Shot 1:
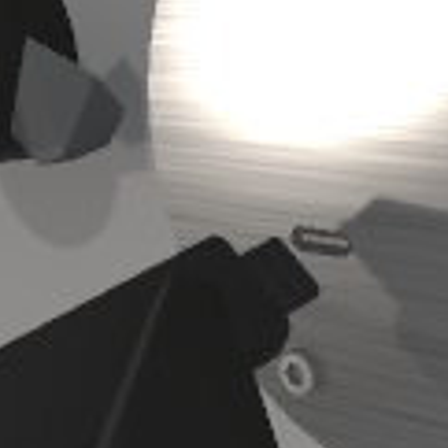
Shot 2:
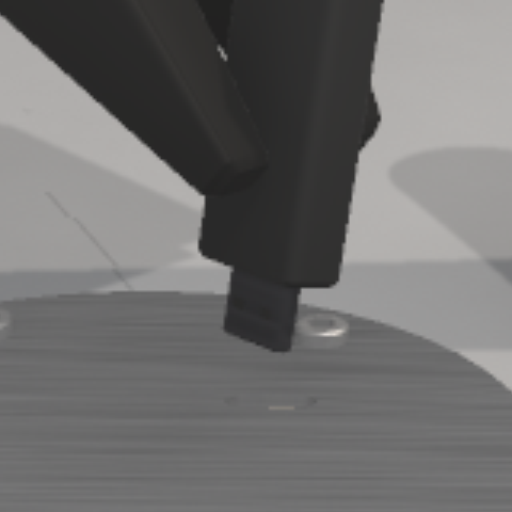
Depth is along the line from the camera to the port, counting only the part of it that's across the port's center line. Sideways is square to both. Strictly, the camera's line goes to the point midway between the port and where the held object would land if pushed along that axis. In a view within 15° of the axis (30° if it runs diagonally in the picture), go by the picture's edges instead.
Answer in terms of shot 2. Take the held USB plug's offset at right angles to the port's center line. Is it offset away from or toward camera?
Away
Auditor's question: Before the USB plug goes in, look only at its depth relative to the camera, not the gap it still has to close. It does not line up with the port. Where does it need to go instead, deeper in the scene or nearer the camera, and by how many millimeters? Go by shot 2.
Nearer the camera, 1 mm
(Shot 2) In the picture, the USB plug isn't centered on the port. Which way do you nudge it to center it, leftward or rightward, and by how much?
Rightward, 1 mm
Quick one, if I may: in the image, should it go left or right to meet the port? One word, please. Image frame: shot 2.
right
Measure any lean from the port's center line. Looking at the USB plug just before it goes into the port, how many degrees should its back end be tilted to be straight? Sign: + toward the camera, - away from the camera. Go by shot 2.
+10°
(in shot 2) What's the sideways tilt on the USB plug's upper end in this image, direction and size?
Right, 10°
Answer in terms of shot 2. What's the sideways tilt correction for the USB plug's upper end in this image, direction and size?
Left, 10°
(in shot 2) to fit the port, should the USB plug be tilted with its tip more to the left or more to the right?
right
